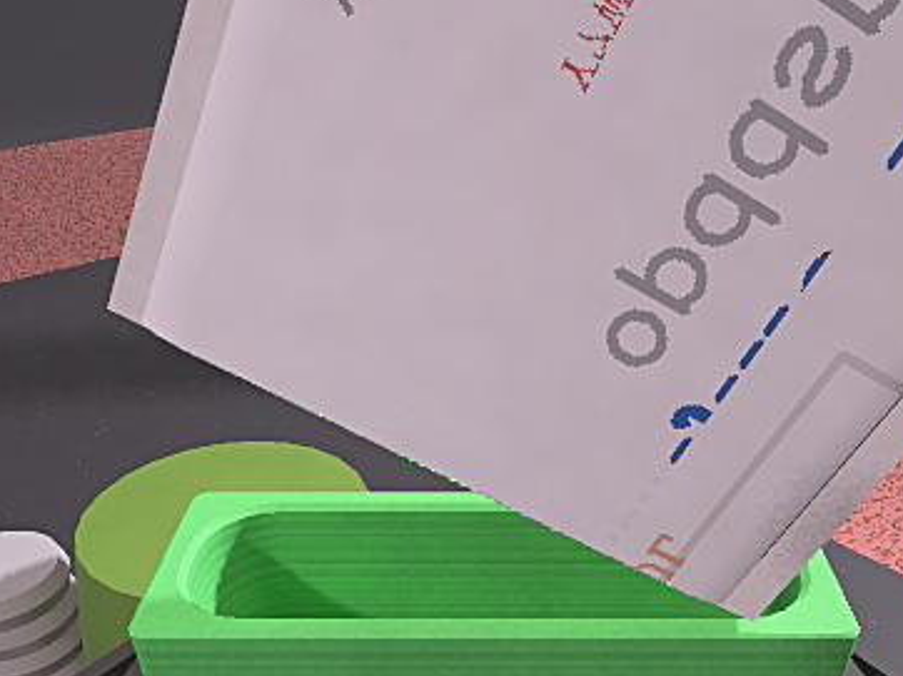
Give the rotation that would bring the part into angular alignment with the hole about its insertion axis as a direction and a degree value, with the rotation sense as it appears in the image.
anticlockwise 4 deg
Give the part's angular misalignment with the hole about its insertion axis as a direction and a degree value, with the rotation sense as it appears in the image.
clockwise 4 deg
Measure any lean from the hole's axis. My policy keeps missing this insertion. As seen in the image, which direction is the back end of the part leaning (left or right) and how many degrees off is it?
Right, 28 degrees
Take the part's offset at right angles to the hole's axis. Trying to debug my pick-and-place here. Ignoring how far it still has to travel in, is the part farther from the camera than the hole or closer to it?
Closer
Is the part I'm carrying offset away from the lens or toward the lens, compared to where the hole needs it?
It's offset toward the lens.
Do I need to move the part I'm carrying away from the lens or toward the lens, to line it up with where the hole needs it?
I need to move it away from the lens.
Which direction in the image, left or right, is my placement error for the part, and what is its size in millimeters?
Left, 3 mm
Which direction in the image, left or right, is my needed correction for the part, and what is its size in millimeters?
Right, 3 mm
